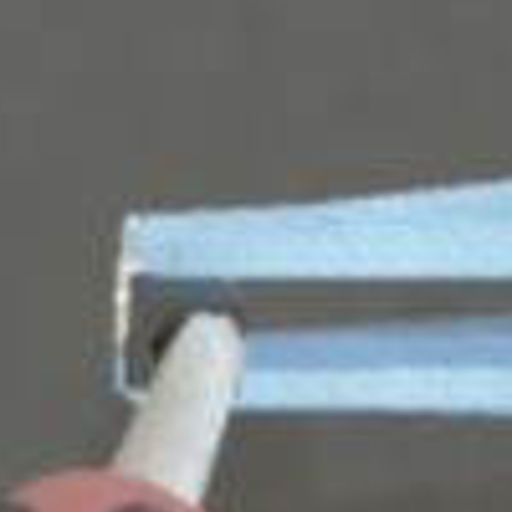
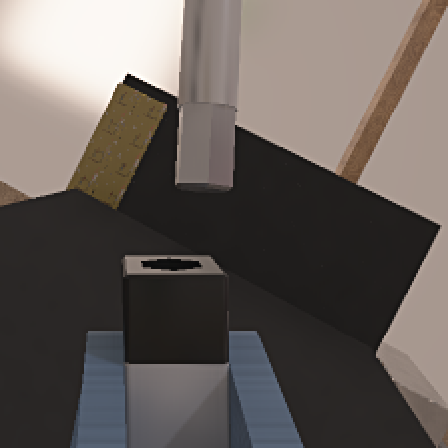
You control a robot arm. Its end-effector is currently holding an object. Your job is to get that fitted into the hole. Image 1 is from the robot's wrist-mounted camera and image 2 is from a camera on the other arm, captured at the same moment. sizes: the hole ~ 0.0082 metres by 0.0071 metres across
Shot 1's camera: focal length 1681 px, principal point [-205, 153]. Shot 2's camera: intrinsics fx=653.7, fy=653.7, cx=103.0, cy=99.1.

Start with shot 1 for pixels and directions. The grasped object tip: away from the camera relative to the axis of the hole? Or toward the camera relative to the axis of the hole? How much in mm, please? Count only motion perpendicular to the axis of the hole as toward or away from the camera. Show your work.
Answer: Shot 1: tip at [210, 344], hole at [184, 348]
Shot 2: tip at [203, 190], hole at [171, 264]
Let g be the gap along the axis, d the offset away from shot 1's camera, and s the offset to the right in shot 1
s ≈ 2.8 mm
In shot 1 it looks -0.1 mm out along the axis: 0.33 g + 0.95 d - 0.02 s = -0.1
In shot 2 it looks 8.6 mm out along the axis: 0.98 g - 0.06 d - 0.17 s = 8.6
Solving: g = 9.1 mm, d = -3.2 mm
Answer: Toward, 3.2 mm

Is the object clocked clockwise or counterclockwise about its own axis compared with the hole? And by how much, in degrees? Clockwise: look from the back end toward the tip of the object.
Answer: Counterclockwise, 1°

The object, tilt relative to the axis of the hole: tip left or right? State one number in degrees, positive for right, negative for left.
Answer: +8

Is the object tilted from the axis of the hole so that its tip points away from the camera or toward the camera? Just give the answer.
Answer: Away

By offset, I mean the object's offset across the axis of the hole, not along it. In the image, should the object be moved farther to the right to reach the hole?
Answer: No

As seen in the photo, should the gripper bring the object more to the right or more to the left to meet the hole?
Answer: It should bring it more to the left.
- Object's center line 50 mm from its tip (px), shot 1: [155, 482]
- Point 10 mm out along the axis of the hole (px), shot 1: [190, 378]
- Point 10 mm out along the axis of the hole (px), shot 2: [170, 181]
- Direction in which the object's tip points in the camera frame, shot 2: [-0.08, 0.97, -0.22]
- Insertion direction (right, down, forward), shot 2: [0.01, 1.00, -0.07]
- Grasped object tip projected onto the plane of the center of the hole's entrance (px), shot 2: [204, 266]
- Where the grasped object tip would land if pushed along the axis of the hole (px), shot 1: [204, 318]
